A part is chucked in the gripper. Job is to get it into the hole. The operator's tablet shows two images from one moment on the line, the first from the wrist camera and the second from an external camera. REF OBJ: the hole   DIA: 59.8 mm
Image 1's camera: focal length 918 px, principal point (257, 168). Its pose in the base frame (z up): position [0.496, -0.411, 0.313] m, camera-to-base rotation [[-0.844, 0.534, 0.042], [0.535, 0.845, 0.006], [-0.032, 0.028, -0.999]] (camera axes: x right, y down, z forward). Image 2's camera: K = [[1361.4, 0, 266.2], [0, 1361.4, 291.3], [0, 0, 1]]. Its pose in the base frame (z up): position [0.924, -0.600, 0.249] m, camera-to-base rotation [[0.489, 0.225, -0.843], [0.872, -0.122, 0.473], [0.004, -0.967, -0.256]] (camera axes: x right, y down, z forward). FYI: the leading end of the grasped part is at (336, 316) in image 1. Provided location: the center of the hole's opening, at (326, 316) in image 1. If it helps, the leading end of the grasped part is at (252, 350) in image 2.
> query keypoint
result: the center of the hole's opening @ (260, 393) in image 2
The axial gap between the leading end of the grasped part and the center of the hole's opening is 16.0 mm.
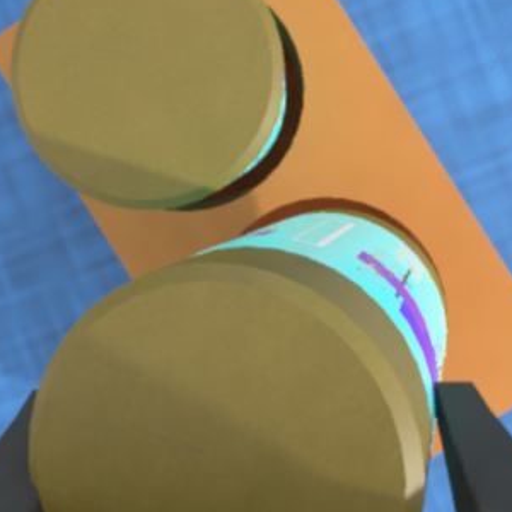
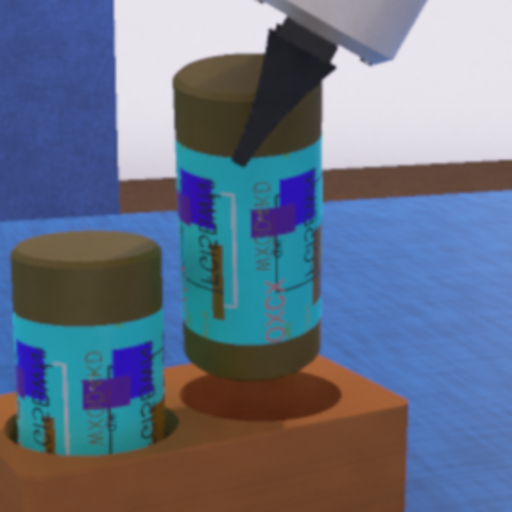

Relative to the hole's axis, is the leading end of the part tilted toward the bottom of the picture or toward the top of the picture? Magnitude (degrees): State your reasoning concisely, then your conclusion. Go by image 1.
Leading end at (336, 316)
50 mm back along its center line: (296, 366)
If it were straight, that would be at (352, 369)
The difference has a component of 1.3 px toward the top of the picture
At about 5.6 px/mm, that's 1.3 / 5.6 = 0.2 mm
Its back end leans asin(0.2 / 50) = 0° that way
=> 0°

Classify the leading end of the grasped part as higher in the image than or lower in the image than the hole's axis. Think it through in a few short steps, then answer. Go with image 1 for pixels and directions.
Leading end at (336, 316), hole at (326, 316)
Gap along the axis ≈ 16.0 mm
Pushed straight in, it lands at (333, 304)
Its miss has a component of 12.4 px toward the top of the picture
Scale that way ≈ 4.0 px/mm
Offset = 12.4 / 4.0 = 3.1 mm
=> Higher
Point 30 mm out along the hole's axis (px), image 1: (332, 343)
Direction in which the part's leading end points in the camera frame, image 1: [0.23, -0.02, 0.97]
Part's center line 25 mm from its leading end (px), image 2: (251, 288)
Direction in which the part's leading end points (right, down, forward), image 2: [0.01, 0.90, 0.44]
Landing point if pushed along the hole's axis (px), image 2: (252, 391)

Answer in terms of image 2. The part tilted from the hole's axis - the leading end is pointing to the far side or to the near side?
Far side

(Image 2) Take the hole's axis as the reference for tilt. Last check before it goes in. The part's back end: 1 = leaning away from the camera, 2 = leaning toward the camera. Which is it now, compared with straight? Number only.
2
